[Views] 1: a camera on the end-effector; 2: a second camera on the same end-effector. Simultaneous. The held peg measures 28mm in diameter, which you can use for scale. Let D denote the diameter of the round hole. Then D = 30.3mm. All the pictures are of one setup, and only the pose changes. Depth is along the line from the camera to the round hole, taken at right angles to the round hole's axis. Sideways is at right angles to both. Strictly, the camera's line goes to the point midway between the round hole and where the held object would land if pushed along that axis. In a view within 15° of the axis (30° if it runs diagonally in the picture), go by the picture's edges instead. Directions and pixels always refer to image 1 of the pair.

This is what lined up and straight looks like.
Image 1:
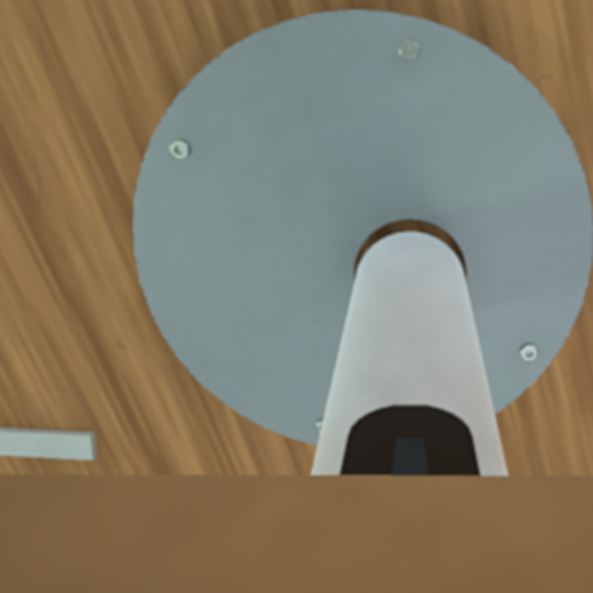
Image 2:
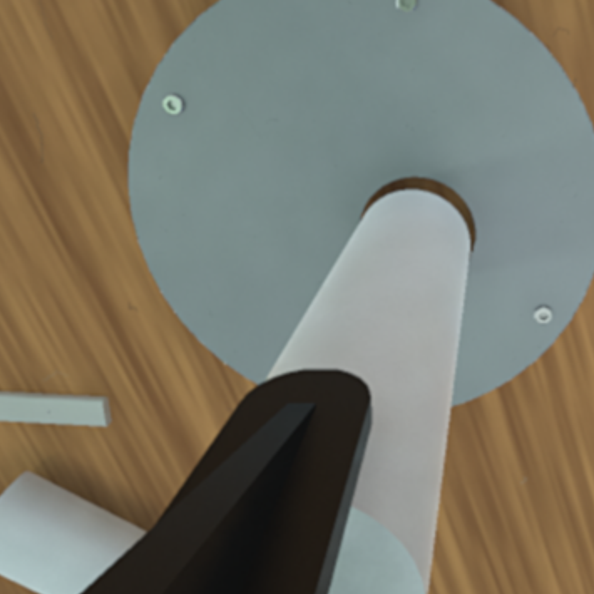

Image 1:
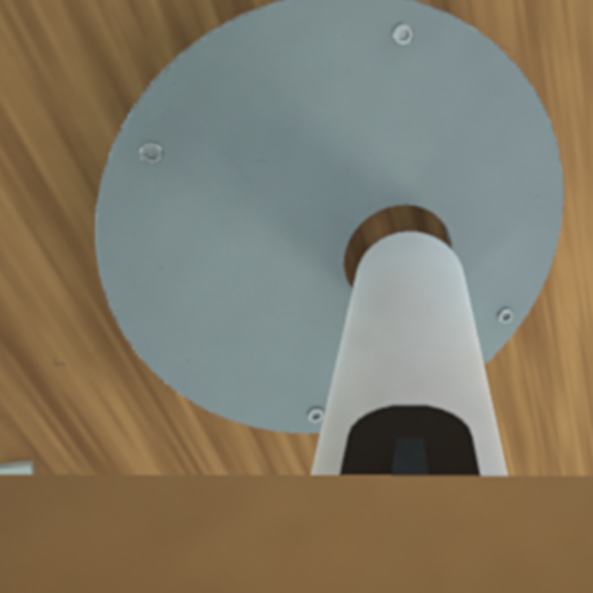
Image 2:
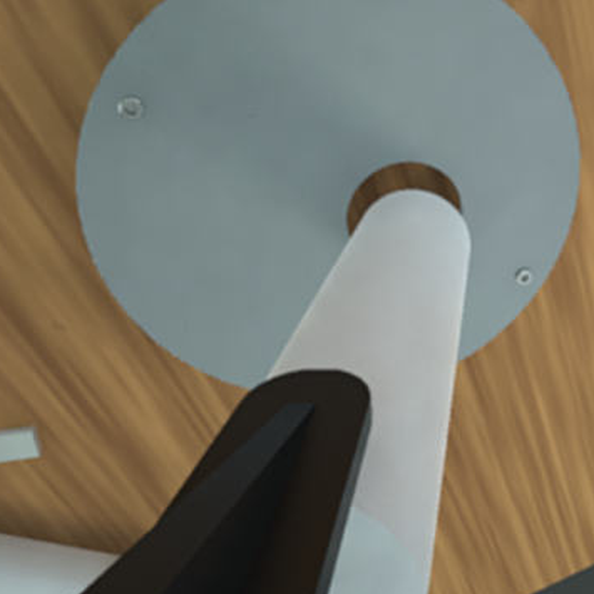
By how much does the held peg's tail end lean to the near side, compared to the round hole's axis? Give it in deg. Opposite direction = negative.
16
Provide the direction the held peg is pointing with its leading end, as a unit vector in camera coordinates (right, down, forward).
[0.00, -0.33, 0.95]

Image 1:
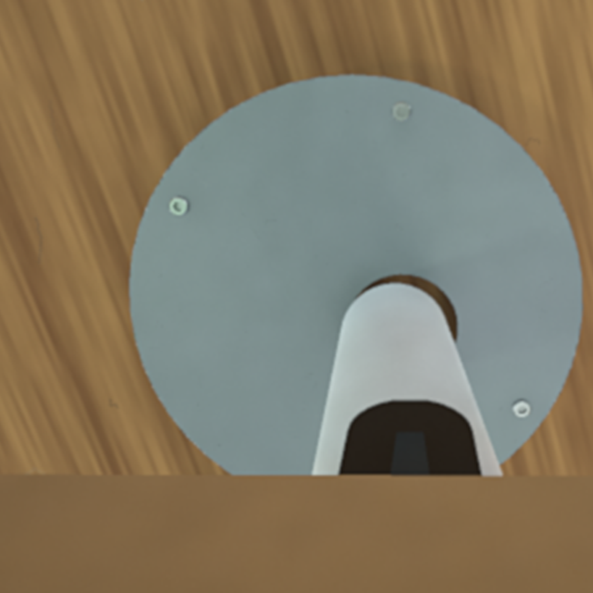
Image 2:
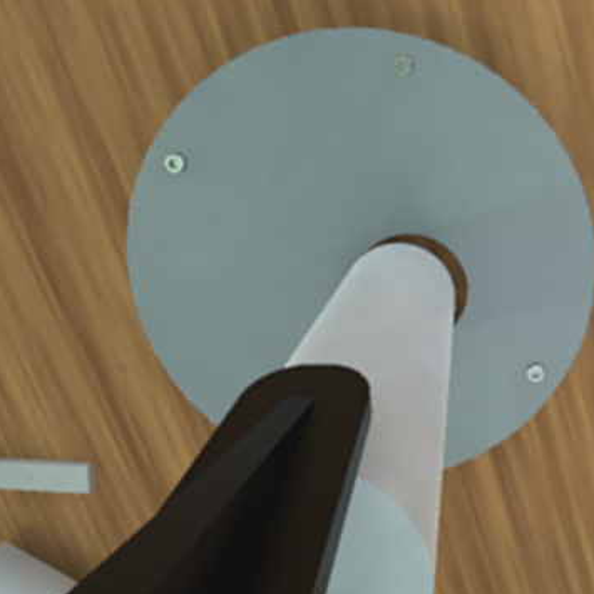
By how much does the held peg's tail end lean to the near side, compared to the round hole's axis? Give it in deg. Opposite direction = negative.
2
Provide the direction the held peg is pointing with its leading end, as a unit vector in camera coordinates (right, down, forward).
[-0.05, -0.18, 0.98]
